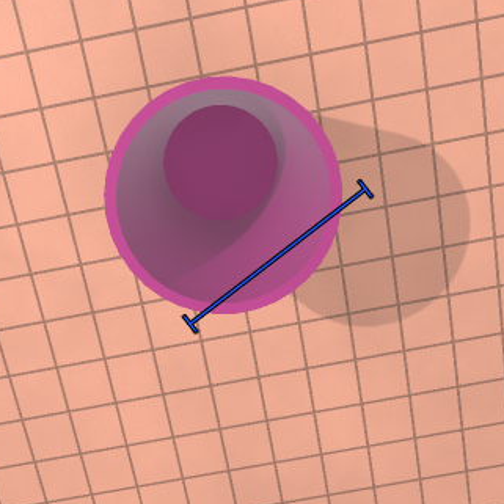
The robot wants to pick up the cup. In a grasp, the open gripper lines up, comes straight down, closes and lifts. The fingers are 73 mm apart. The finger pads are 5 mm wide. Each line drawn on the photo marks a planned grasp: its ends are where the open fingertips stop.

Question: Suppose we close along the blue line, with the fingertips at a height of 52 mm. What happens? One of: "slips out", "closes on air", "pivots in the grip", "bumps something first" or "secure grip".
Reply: slips out
